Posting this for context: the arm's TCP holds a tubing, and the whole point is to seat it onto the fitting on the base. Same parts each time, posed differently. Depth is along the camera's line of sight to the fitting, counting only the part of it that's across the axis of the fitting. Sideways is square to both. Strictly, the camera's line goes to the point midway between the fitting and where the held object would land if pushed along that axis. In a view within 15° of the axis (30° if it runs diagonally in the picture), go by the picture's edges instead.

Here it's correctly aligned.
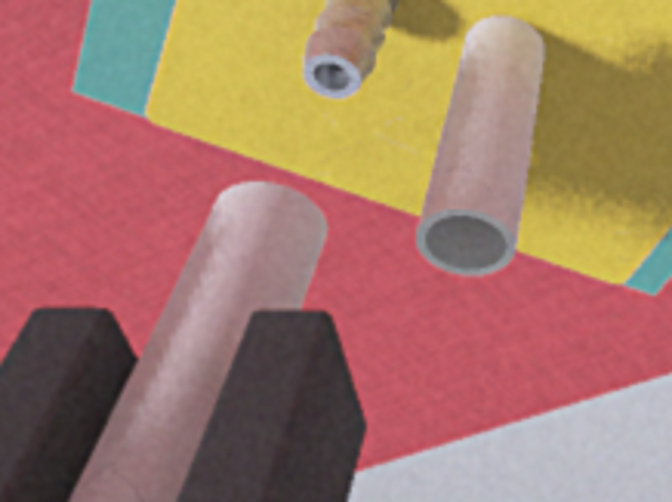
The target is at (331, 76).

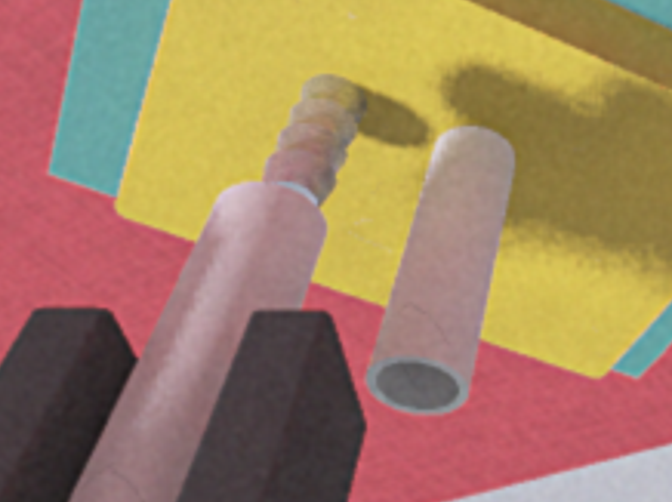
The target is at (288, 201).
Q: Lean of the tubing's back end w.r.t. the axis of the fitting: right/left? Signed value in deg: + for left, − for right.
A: -1
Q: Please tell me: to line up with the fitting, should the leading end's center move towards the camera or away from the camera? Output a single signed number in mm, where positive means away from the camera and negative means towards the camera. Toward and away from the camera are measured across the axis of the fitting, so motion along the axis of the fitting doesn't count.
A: 14
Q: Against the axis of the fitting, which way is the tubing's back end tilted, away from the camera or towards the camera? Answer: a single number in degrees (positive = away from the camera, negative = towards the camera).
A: -1
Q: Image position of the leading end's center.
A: (272, 219)
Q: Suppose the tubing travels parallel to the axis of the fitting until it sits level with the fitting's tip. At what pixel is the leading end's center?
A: (308, 140)
